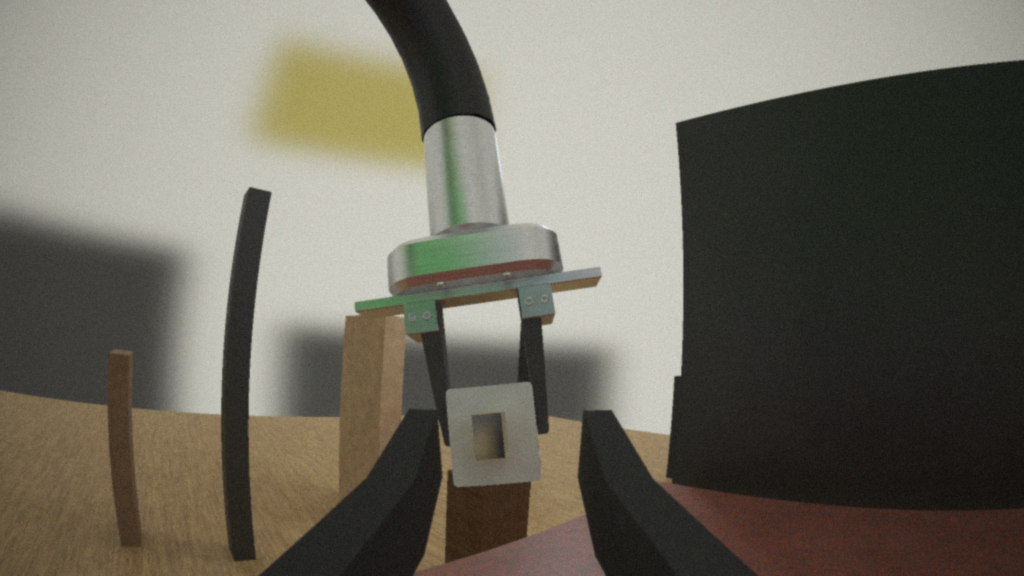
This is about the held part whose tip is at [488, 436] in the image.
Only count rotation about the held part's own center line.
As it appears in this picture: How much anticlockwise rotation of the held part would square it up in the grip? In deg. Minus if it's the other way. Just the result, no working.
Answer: 2.5
